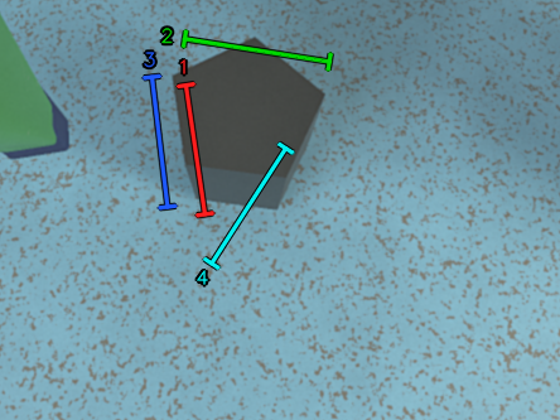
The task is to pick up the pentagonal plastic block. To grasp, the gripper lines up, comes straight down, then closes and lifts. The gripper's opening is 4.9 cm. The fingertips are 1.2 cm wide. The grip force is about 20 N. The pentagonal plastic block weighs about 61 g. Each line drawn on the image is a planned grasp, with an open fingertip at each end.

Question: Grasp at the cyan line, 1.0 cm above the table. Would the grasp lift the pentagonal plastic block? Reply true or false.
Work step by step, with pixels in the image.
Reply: Open fingertips: (211, 263) and (285, 148)
Way in: a finger hits the pentagonal plastic block at (276, 101).
Answer: false
